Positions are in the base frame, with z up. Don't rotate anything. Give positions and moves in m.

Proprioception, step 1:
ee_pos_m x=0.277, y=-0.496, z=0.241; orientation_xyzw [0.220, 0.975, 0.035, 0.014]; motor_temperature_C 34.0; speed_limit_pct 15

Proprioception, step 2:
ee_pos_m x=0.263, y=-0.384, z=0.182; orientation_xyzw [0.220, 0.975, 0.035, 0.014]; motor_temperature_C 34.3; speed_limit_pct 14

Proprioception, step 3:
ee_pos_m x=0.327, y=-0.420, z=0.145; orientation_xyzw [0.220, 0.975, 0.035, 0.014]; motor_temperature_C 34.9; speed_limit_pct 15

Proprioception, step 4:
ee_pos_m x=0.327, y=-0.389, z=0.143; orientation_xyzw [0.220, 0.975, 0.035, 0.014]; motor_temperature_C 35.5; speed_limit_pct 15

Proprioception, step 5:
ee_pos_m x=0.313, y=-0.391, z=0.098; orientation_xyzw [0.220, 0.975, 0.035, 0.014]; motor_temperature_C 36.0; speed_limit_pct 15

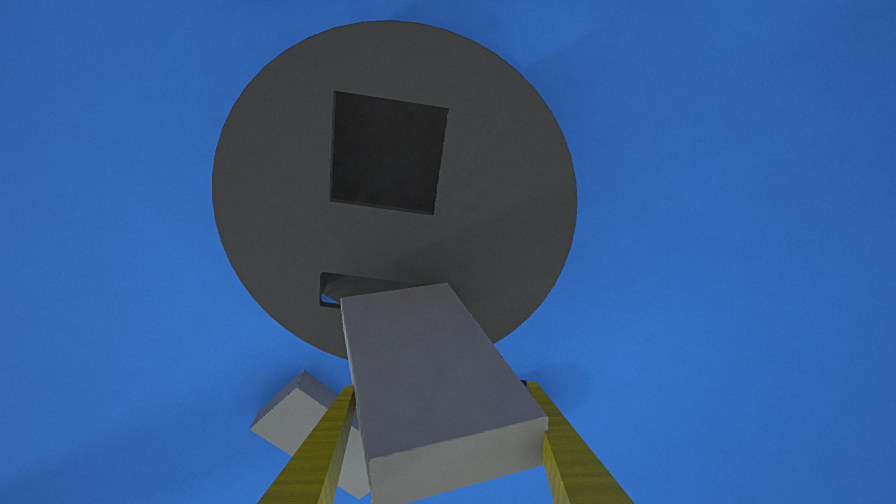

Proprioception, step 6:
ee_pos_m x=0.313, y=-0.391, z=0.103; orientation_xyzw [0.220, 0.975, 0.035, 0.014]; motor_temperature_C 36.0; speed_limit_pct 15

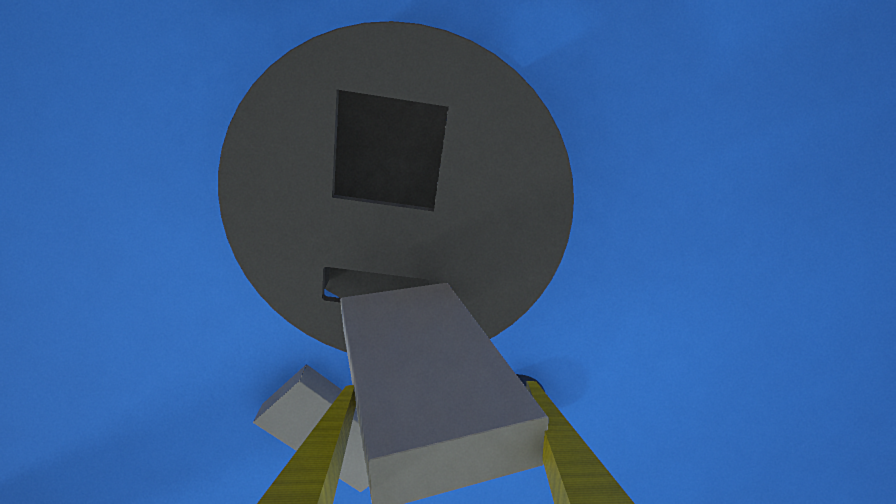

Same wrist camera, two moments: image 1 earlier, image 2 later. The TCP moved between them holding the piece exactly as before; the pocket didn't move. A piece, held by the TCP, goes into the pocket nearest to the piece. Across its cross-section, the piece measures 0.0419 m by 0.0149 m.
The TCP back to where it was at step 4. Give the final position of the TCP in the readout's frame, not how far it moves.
x=0.327, y=-0.389, z=0.143
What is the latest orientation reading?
[0.220, 0.975, 0.035, 0.014]
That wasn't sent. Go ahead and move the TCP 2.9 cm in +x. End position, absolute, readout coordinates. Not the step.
x=0.342, y=-0.391, z=0.103
